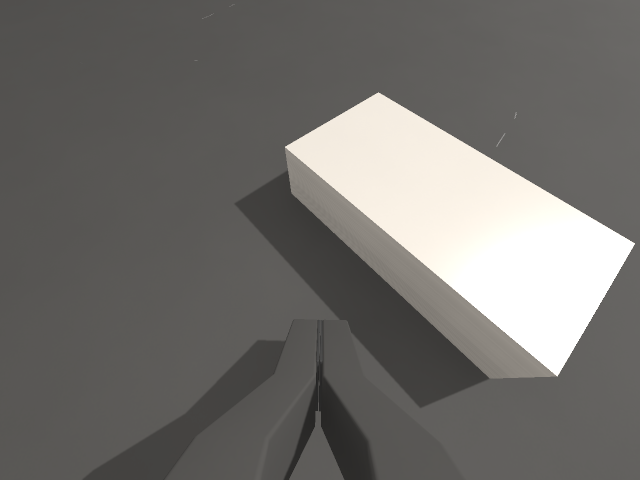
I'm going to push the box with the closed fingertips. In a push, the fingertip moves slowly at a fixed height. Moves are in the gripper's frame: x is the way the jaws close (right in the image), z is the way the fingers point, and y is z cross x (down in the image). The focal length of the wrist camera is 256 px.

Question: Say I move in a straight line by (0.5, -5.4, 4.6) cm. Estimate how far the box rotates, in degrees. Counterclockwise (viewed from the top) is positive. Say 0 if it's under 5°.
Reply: -18

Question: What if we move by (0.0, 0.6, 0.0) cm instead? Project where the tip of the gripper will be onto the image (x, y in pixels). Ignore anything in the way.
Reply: (319, 353)

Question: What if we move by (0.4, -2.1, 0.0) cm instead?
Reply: (332, 286)

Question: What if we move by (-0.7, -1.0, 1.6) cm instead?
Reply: (304, 295)

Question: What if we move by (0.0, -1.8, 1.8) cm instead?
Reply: (321, 277)
